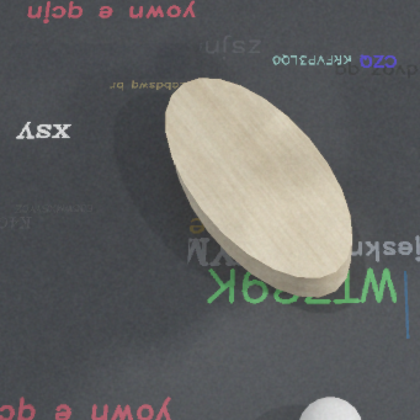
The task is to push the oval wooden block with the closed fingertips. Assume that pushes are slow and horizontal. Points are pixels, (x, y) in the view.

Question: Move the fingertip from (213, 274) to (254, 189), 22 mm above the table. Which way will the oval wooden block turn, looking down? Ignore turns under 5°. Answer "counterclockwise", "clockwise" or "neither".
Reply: neither
